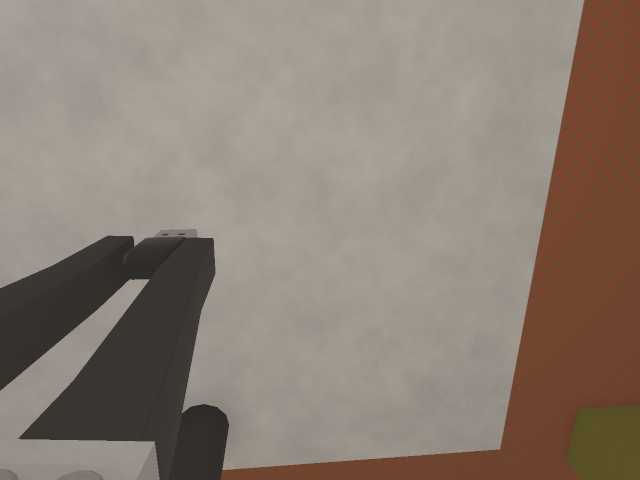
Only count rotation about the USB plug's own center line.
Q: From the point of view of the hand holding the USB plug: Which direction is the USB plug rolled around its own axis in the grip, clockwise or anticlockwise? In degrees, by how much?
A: 3° anticlockwise
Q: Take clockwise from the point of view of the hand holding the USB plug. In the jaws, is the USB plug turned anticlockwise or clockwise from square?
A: anticlockwise
